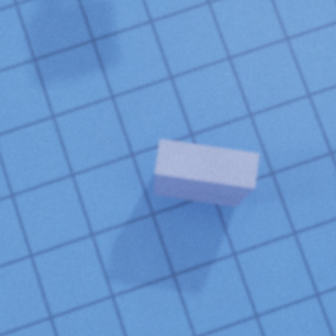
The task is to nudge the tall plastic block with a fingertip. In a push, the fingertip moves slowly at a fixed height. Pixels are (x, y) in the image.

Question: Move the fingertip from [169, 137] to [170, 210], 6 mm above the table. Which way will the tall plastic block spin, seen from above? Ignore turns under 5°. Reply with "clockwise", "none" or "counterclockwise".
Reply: counterclockwise
